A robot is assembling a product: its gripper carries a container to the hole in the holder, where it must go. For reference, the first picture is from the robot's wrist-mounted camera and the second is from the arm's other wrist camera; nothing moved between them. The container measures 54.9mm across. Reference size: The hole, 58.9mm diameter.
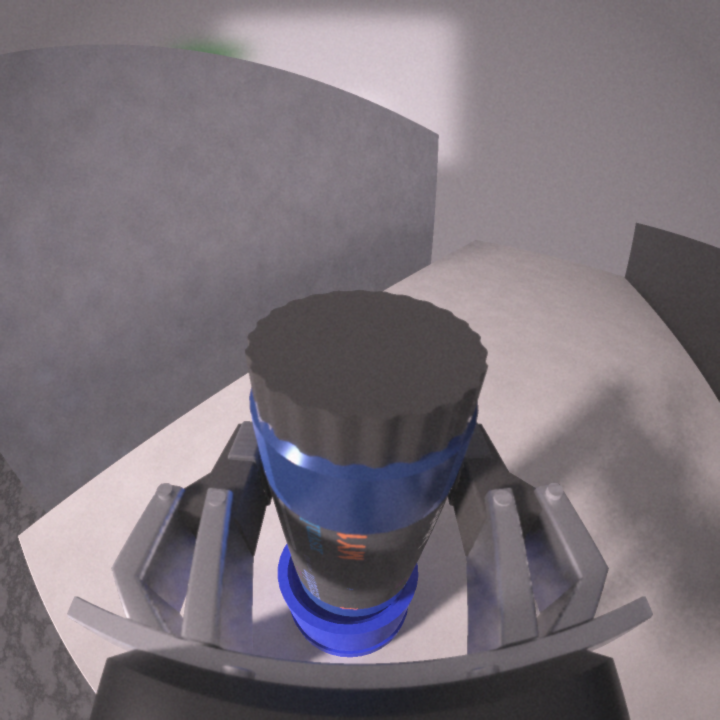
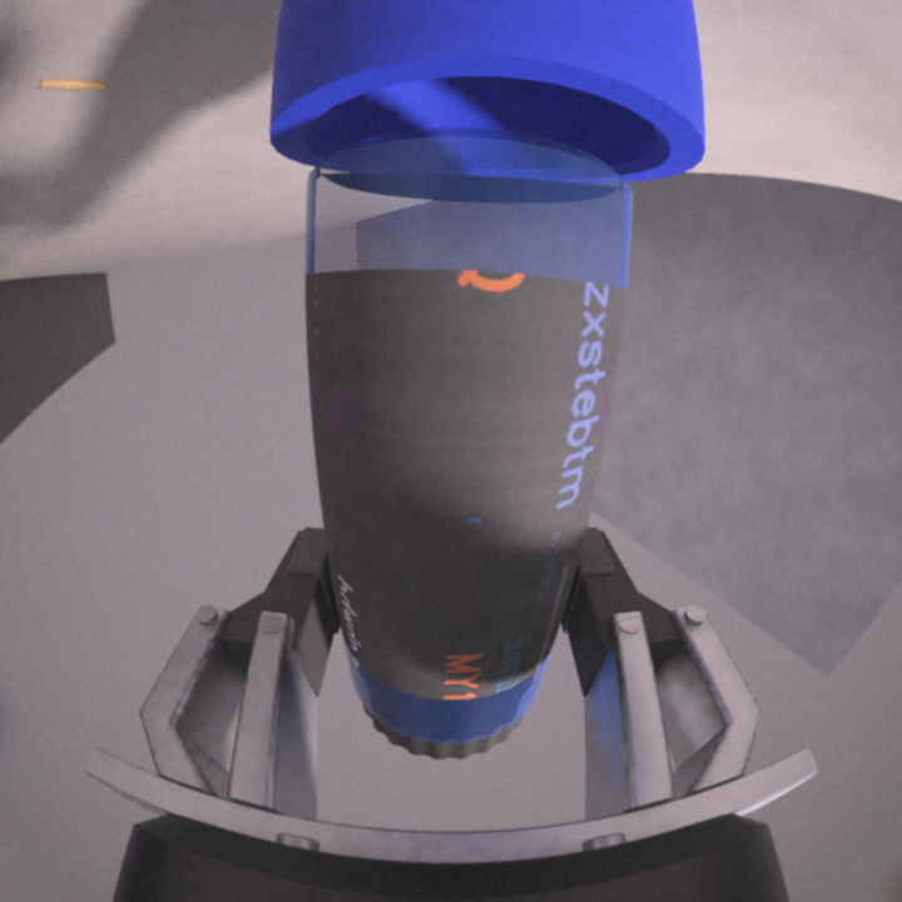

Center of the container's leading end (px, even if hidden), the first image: (353, 567)
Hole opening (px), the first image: (347, 569)
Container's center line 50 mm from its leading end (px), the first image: (356, 522)
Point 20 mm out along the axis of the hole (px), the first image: (347, 553)
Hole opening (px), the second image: (487, 145)
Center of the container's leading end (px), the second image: (470, 176)
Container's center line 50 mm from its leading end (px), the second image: (458, 443)
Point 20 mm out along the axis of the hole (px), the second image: (485, 250)
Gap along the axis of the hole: 0.006 m
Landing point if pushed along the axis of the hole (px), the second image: (470, 143)
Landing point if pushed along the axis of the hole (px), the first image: (353, 571)
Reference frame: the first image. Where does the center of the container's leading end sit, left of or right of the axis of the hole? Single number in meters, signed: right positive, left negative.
0.003
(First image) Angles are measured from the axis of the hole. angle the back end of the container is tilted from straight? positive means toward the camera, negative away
+3°
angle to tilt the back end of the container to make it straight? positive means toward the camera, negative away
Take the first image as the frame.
-3°
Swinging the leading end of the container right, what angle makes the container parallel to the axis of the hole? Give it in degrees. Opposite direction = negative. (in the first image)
1
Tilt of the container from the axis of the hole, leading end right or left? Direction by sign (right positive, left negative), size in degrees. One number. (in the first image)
-1
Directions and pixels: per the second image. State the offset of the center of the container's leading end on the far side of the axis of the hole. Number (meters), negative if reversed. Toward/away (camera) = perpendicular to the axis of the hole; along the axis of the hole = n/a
-0.002
